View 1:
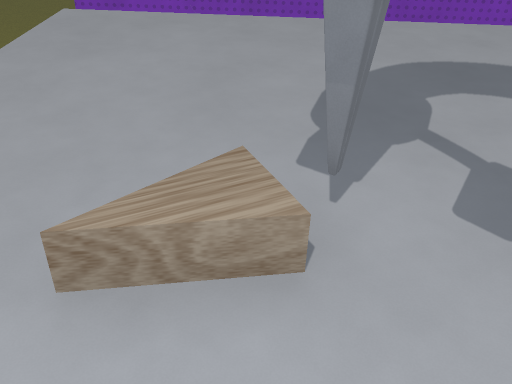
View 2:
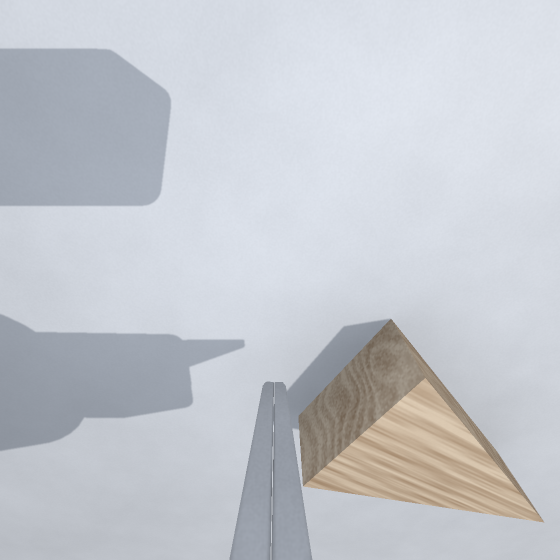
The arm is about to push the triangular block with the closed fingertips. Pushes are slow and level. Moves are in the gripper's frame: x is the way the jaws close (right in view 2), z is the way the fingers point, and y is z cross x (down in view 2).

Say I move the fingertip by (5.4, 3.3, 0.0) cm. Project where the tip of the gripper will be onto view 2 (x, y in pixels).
(417, 453)

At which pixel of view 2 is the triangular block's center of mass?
(411, 432)

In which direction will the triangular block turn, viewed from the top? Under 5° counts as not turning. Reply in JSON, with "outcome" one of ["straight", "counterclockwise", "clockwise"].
{"outcome": "straight"}

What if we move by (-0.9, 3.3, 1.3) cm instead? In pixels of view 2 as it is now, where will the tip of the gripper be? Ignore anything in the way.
(251, 420)

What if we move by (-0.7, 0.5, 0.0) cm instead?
(252, 396)
